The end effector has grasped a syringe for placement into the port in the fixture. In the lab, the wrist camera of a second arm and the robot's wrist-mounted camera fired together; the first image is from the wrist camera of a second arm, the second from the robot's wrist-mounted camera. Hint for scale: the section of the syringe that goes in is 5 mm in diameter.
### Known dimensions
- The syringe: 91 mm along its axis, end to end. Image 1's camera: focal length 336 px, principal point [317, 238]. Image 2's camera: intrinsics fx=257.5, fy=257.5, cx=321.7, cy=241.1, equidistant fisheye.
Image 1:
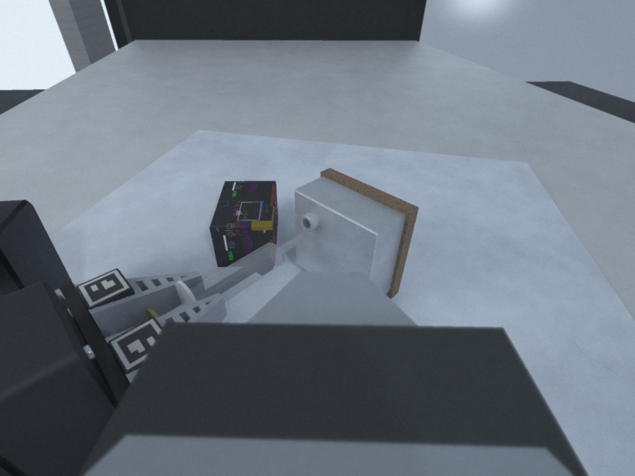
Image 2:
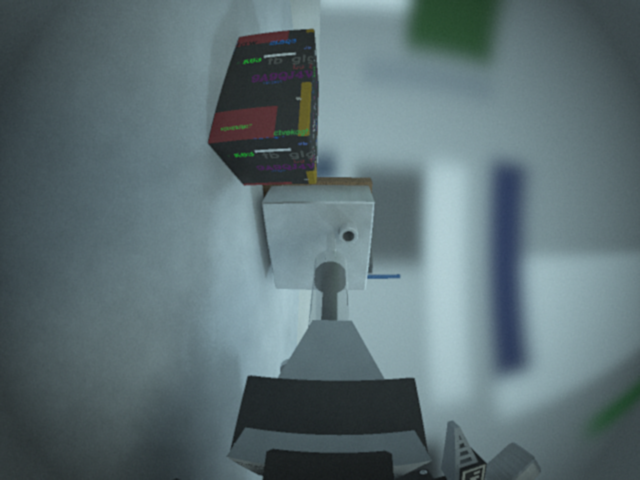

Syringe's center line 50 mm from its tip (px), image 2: [329, 310]
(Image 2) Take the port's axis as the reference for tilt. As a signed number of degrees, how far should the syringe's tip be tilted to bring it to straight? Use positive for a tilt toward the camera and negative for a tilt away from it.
-2°
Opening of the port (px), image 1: [306, 223]
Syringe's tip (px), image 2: [331, 234]
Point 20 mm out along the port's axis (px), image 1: [279, 238]
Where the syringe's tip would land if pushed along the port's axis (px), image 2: [331, 234]
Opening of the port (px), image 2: [348, 236]
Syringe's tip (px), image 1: [304, 235]
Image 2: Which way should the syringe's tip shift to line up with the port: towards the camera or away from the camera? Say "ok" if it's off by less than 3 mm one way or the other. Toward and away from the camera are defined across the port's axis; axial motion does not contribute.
ok
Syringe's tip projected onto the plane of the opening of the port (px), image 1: [304, 235]
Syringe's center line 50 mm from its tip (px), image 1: [234, 278]
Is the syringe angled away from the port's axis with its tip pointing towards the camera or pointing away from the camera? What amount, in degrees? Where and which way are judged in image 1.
Away, 1°
